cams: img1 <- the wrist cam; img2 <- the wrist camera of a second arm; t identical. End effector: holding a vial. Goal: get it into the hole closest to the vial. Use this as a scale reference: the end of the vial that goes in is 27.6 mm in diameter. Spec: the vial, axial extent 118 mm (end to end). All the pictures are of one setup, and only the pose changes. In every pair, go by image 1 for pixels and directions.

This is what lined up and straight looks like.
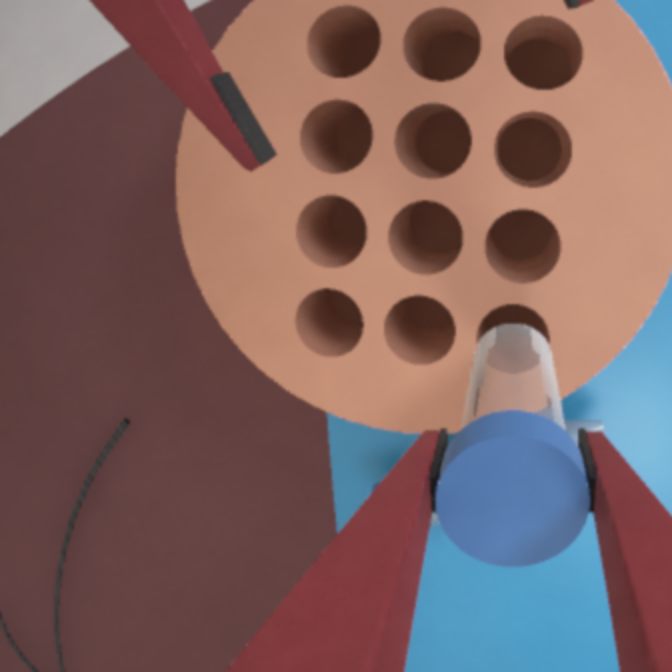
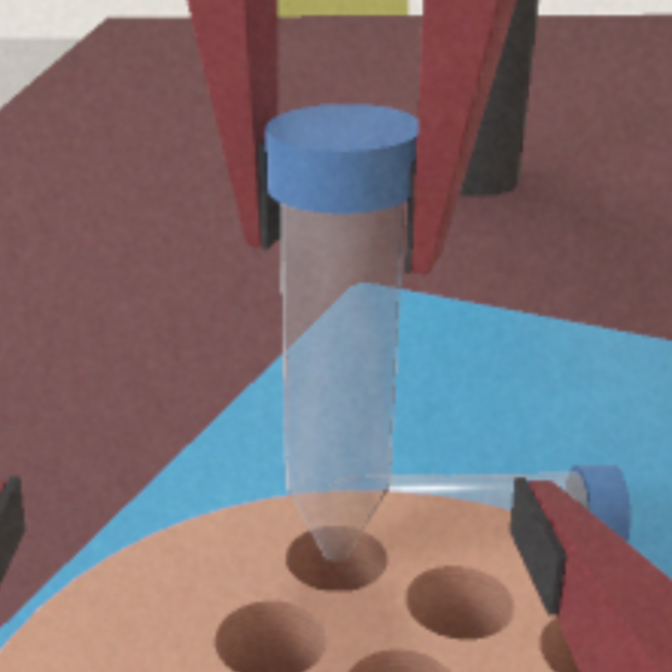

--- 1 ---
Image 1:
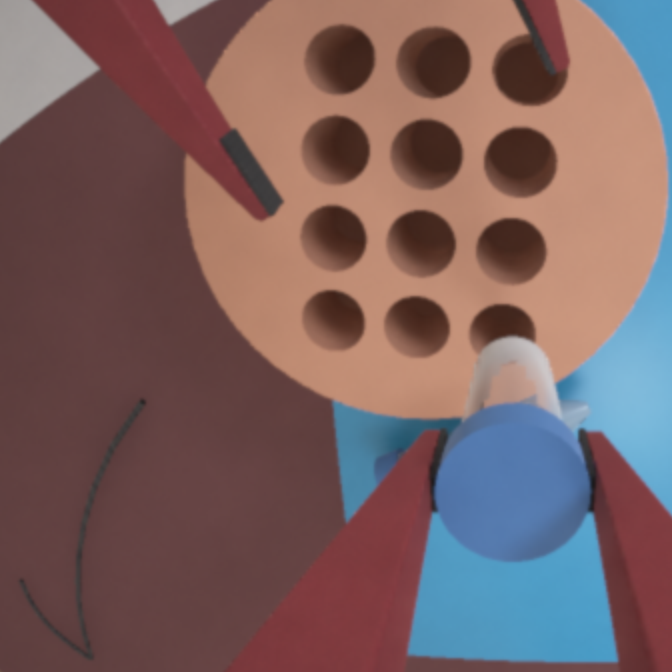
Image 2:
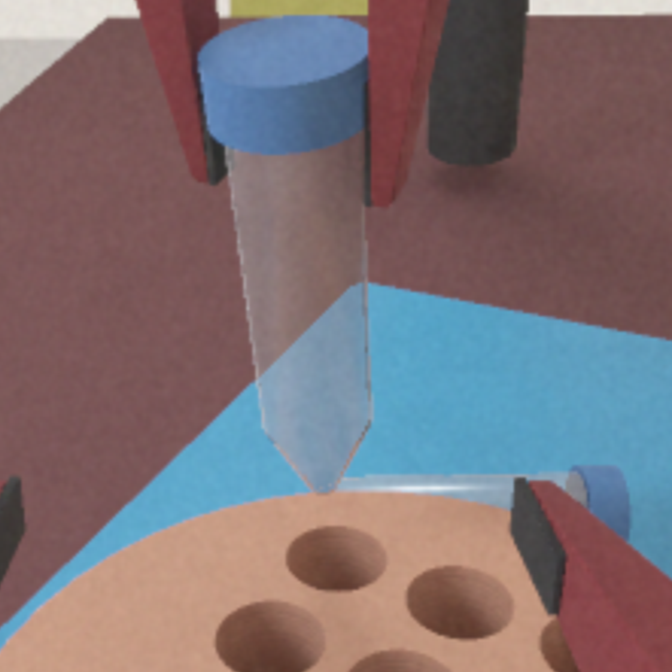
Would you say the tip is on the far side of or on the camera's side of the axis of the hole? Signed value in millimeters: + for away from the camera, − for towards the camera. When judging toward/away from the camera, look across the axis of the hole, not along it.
0

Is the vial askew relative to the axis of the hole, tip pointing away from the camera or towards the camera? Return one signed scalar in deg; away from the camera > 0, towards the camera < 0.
10
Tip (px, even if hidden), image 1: (512, 358)

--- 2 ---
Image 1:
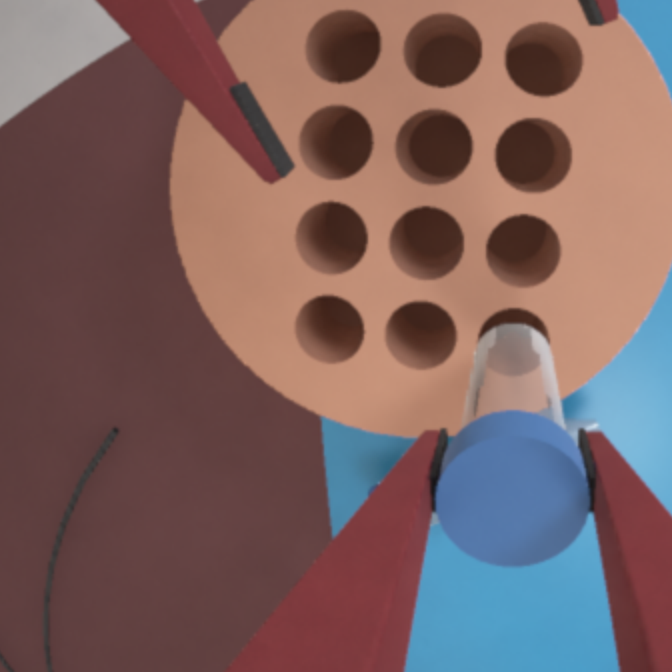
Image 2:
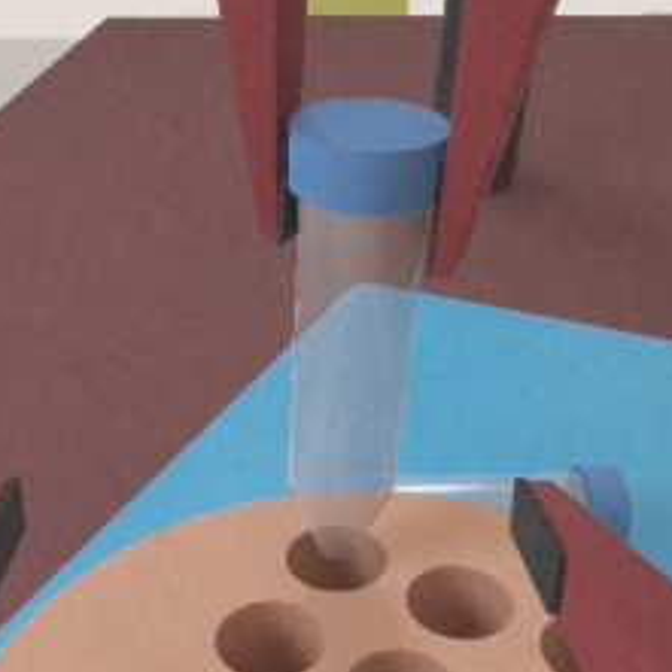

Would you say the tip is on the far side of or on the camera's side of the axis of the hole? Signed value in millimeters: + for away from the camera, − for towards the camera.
-2

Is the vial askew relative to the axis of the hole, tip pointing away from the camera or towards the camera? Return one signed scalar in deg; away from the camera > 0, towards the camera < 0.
1
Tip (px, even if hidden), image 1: (513, 340)
